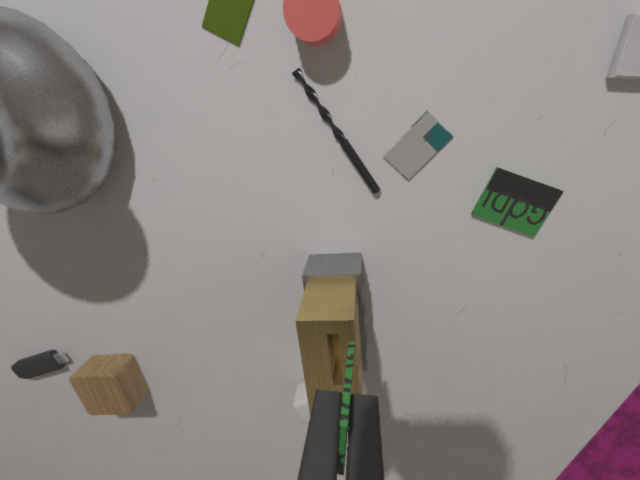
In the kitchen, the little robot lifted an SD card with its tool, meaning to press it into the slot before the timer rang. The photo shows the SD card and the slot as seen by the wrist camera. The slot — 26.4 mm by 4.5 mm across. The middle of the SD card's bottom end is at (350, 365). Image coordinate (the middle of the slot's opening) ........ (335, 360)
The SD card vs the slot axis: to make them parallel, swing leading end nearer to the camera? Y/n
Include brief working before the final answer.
If it were straight, the SD card would be seen about 43° from end-on
It's seen about 48° from end-on
Its rear end leans 48 - 43 = 5° further from the camera, so its leading end points nearer to the camera
So: No

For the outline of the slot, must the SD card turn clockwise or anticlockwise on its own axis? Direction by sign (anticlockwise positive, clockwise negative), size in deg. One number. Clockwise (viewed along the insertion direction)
7

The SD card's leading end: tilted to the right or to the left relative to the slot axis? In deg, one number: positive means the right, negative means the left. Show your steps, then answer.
Leading end at (350, 365)
30 mm back along its center line: (342, 445)
If it were straight, that would be at (346, 439)
The difference has a component of 3.0 px to the left
At about 3.45 px/mm, that's 3.0 / 3.45 = 0.9 mm
Its rear end leans asin(0.9 / 30) = 2° that way, so its leading end points to the right
So: 2

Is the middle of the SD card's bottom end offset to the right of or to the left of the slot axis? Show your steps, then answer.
Leading end at (350, 365), slot at (335, 360)
Gap along the axis ≈ 10.7 mm
Pushed straight in, it lands at (351, 346)
Its miss has a component of 14.7 px to the right
Scale that way ≈ 2.5 px/mm
Offset = 14.7 / 2.5 = 5.9 mm
So: Right

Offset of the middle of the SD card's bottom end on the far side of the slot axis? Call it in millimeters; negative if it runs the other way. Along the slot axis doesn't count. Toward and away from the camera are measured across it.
-8.0

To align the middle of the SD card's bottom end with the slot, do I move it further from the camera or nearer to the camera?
Further

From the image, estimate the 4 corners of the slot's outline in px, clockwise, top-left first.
(326, 334), (338, 333), (343, 385), (332, 385)

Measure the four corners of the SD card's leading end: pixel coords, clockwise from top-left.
(348, 341), (354, 341), (351, 388), (346, 387)

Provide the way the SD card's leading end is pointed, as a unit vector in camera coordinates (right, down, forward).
[0.15, -0.47, 0.87]

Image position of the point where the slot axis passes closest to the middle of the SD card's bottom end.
(333, 380)

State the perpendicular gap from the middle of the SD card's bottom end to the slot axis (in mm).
9.9
